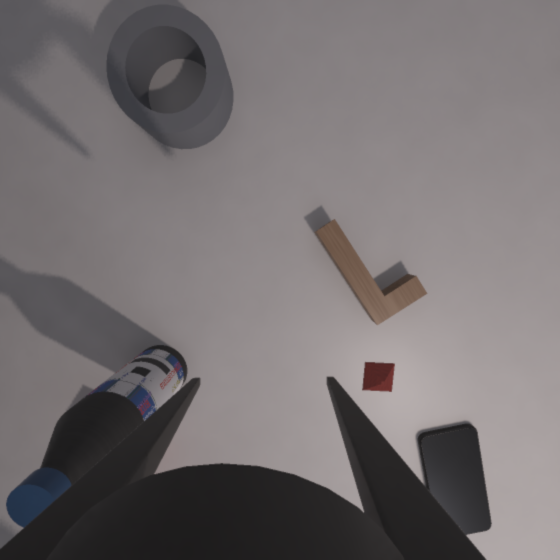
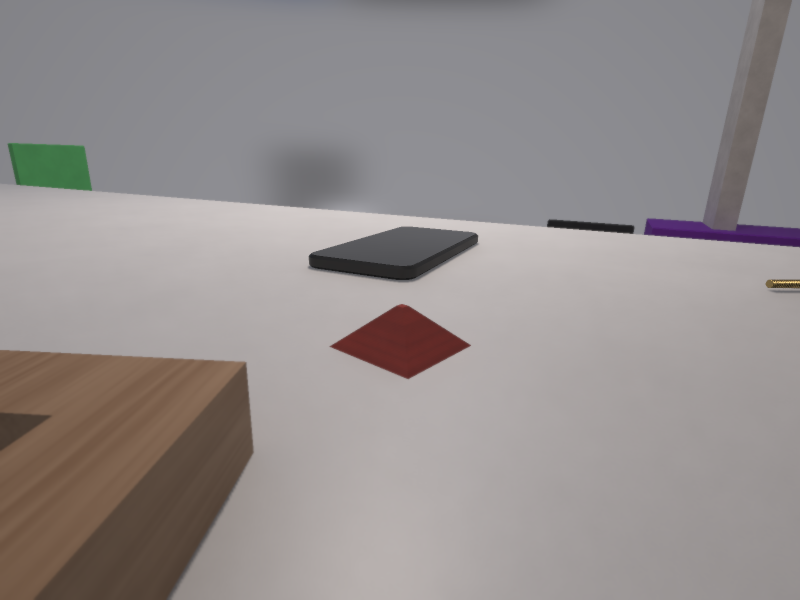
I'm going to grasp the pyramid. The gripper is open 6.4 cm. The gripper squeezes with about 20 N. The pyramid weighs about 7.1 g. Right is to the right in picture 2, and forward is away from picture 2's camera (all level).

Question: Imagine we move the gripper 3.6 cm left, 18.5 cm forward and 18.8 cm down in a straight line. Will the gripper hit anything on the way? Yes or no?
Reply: No
